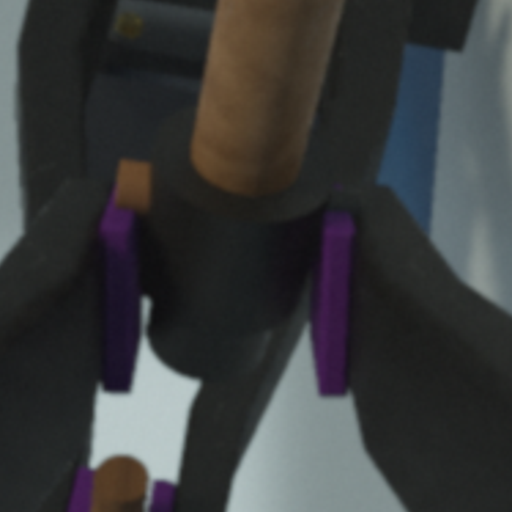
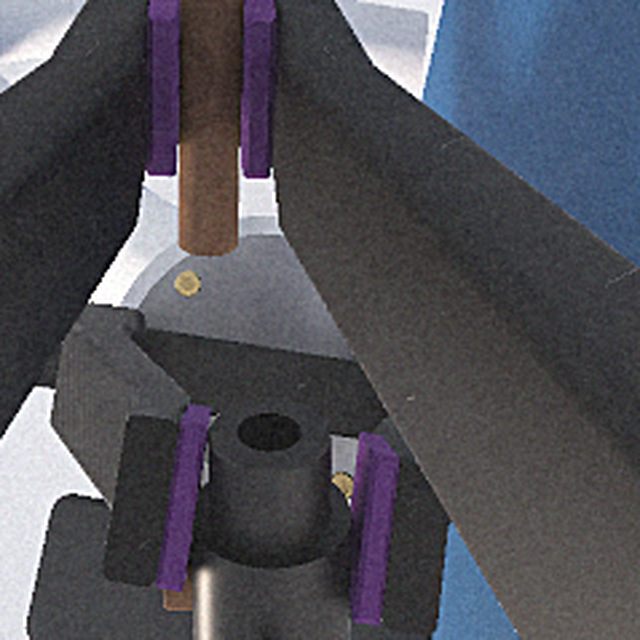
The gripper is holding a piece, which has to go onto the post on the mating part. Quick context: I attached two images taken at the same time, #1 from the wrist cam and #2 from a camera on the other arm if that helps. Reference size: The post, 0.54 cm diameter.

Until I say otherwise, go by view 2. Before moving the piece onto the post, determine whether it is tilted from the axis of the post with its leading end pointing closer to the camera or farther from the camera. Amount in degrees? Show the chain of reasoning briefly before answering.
Leading end at (269, 431)
20 mm back along its center line: (271, 617)
If it were straight, that would be at (263, 614)
The difference has a component of 3.1 px closer to the camera
At about 7.94 px/mm, that's 3.1 / 7.94 = 0.4 mm
Its back end leans asin(0.4 / 20) = 1° that way, so its leading end points farther from the camera
Final answer: 1° farther
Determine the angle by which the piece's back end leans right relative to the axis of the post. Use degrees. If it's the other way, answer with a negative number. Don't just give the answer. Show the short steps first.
Leading end at (269, 431)
20 mm back along its center line: (271, 617)
If it were straight, that would be at (263, 614)
The difference has a component of 8.7 px right
At about 10.6 px/mm, that's 8.7 / 10.6 = 0.8 mm
Its back end leans asin(0.8 / 20) = 2° that way, so its leading end points left
Final answer: 2
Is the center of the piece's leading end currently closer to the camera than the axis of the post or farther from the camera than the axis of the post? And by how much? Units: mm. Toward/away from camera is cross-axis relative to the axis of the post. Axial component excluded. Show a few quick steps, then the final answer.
View 2: leading end at (269, 431), post at (207, 242)
View 1: leading end at (205, 337), post at (121, 477)
Let g be the gap along the axis, d the offset away from view 2's camera, and s the offset to the right in view 2
s ≈ 6.0 mm
In view 2 it looks 16.7 mm out along the axis: 0.89 g - 0.45 d + 0.01 s = 16.7
In view 1 it looks 13.0 mm out along the axis: 0.57 g - 0.82 d - 0.04 s = 13.0
Solving: g = 16.2 mm, d = -4.9 mm
Final answer: 4.9 mm closer
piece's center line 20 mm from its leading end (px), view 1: (242, 172)
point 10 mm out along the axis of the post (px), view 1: (128, 413)
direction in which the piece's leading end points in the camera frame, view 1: [-0.18, 0.74, 0.65]
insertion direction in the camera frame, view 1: [-0.14, 0.74, 0.66]
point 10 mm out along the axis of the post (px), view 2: (206, 340)
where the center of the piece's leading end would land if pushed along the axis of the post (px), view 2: (274, 270)
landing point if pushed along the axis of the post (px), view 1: (188, 443)
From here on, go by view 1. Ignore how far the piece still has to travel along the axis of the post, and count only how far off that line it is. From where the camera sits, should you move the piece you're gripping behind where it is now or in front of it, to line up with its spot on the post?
In front
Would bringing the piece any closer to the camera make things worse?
No
